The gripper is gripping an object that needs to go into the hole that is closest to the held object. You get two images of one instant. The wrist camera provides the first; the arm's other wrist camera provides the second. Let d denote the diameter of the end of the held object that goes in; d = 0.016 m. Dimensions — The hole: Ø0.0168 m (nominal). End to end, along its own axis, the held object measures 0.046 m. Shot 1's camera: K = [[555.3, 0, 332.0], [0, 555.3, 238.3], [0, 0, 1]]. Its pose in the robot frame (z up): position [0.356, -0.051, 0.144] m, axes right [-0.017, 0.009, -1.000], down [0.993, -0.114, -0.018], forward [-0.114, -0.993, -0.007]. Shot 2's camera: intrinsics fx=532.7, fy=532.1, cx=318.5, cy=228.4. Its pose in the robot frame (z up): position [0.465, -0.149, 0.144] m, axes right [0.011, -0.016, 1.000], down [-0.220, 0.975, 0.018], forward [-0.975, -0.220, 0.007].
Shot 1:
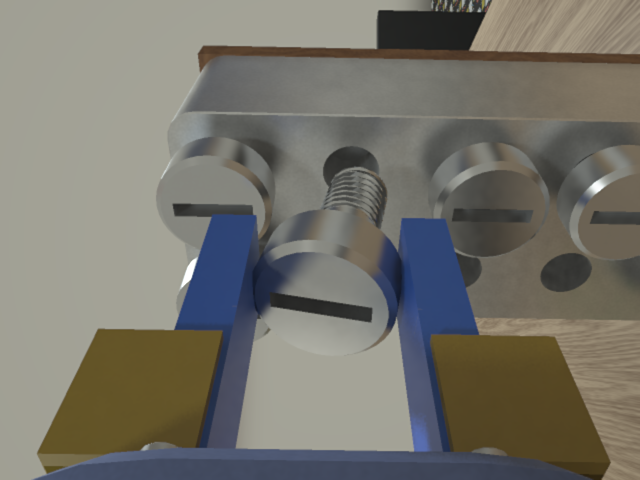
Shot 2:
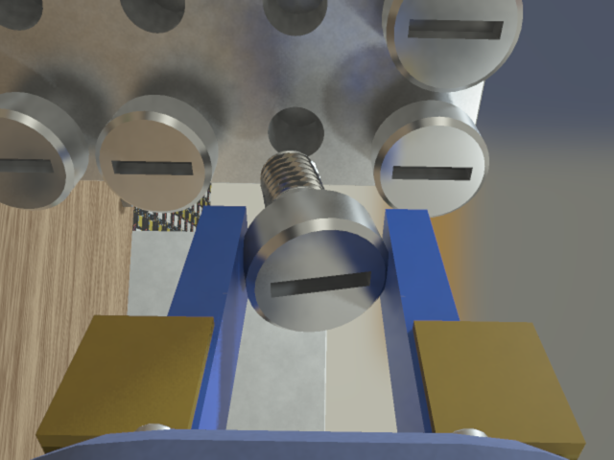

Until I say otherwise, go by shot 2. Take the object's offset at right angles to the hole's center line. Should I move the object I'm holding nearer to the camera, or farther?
I should move it nearer.
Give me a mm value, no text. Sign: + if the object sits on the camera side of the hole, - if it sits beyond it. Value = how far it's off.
-4.0
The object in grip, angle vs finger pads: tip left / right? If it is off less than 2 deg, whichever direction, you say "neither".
left
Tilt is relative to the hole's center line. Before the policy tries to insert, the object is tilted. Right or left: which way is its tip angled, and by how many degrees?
Left, 11 degrees
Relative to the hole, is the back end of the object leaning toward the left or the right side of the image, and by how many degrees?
Toward the right side, 11 degrees
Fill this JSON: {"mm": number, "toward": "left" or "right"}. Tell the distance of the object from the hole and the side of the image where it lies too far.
{"mm": 1.1, "toward": "left"}
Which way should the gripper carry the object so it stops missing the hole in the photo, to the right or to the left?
It should carry it to the right.
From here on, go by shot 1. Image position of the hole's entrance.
(351, 171)
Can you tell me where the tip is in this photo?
(358, 192)
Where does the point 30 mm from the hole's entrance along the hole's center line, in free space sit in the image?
(353, 229)
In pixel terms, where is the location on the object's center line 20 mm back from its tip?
(344, 234)
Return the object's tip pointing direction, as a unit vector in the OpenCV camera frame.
[0.21, -0.57, 0.80]
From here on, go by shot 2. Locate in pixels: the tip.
(287, 175)
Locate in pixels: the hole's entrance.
(296, 133)
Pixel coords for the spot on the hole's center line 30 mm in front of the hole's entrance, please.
(291, 185)
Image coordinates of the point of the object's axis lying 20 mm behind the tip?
(300, 215)
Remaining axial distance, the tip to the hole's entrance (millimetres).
18.1 mm
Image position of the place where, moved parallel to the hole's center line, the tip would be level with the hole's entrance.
(291, 145)
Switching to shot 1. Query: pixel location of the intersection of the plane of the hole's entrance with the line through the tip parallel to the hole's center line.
(356, 160)
